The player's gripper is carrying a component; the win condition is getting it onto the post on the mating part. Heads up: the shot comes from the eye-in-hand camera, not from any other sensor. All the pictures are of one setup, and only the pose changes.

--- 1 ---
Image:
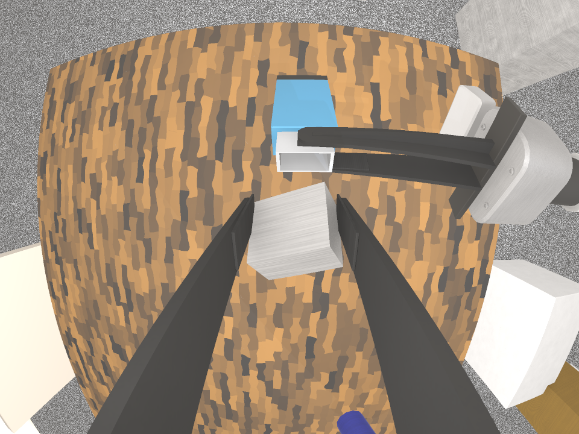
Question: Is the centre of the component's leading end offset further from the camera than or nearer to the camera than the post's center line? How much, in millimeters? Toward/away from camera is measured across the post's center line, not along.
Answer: nearer, 0.2 mm
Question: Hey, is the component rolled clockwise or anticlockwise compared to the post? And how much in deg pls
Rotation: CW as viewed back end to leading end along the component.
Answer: anticlockwise, 24°
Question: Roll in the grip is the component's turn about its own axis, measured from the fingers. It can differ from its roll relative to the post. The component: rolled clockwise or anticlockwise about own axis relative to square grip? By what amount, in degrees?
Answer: anticlockwise, 24°
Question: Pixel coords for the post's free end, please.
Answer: (304, 162)

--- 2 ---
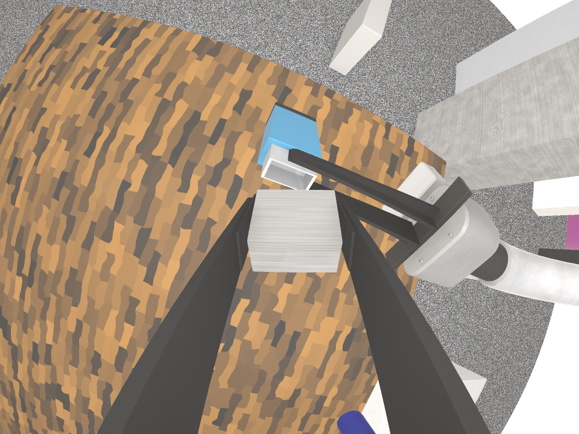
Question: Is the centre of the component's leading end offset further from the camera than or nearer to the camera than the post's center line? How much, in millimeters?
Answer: nearer, 9.7 mm
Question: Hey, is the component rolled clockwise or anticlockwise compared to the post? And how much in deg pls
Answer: anticlockwise, 25°
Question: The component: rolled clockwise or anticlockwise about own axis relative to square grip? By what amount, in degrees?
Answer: 0°
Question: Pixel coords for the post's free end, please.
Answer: (288, 176)

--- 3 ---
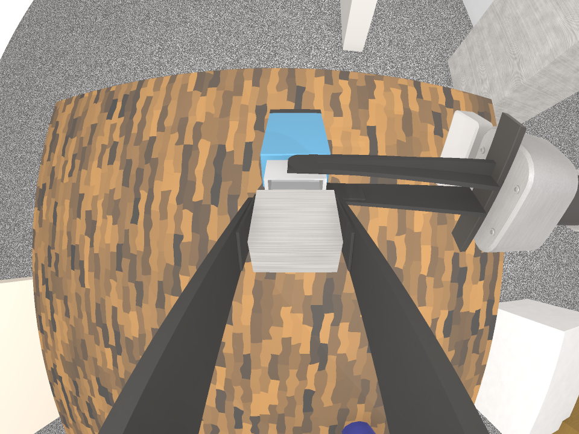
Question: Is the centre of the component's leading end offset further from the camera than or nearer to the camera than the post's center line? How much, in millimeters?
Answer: 0.0 mm
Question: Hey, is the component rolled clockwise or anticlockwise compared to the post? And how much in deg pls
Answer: 0°
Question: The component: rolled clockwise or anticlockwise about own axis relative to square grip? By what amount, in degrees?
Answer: 0°
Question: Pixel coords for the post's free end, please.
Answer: (295, 190)

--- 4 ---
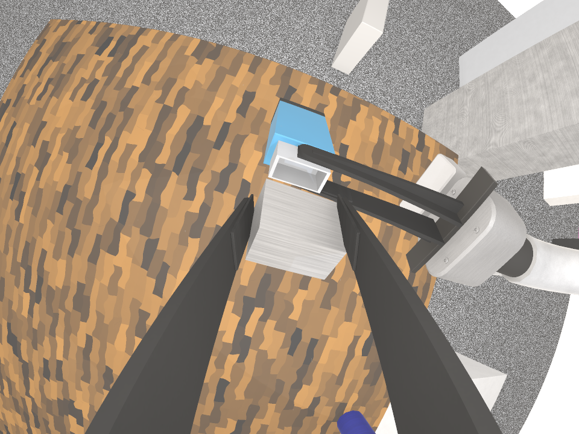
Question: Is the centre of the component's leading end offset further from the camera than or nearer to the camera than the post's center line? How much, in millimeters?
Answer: further, 1.1 mm
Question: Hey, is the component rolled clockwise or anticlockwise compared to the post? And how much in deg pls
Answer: clockwise, 1°
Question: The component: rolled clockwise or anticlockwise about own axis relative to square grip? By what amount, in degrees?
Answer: clockwise, 23°
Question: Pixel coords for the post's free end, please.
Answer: (299, 175)

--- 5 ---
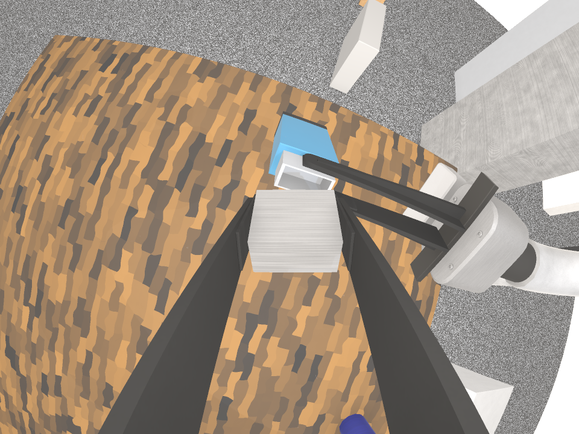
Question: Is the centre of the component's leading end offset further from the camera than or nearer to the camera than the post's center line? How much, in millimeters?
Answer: nearer, 2.4 mm
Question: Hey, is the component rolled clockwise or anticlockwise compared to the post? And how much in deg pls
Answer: anticlockwise, 21°
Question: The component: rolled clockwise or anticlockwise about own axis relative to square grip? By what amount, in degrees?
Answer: 0°
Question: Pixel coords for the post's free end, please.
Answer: (304, 183)

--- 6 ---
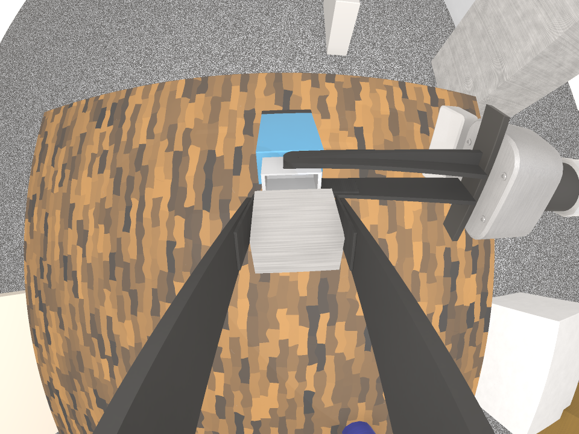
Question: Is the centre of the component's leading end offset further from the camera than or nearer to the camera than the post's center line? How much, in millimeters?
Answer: further, 0.1 mm
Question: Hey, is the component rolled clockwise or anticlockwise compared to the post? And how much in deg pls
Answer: 0°
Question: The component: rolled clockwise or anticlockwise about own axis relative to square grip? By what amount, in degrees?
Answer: 0°
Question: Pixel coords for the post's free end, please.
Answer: (291, 185)

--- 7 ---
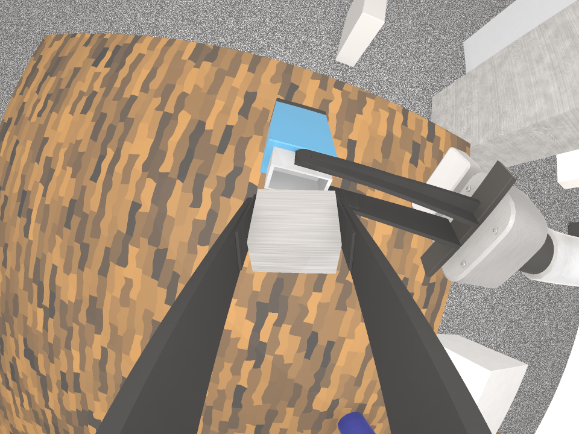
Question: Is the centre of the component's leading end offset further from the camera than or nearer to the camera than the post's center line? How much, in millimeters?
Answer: further, 4.4 mm
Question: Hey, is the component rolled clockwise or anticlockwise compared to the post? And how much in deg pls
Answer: anticlockwise, 17°
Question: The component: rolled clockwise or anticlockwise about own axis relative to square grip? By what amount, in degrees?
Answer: 0°
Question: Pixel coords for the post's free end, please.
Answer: (298, 183)

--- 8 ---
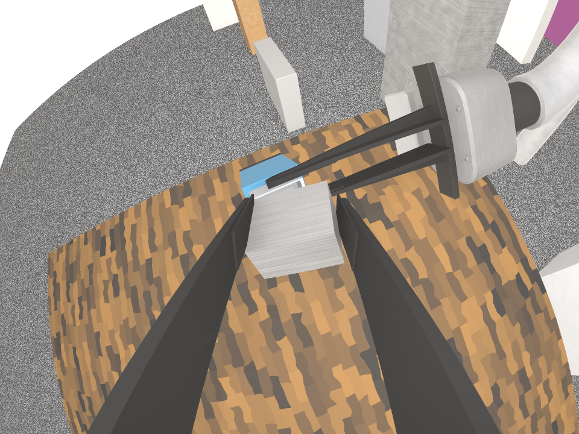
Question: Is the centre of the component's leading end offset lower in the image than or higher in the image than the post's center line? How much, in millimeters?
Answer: higher, 4.0 mm
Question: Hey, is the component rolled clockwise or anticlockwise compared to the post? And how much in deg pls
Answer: anticlockwise, 1°
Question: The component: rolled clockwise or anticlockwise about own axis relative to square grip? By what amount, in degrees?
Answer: anticlockwise, 19°
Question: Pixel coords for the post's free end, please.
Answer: (281, 200)
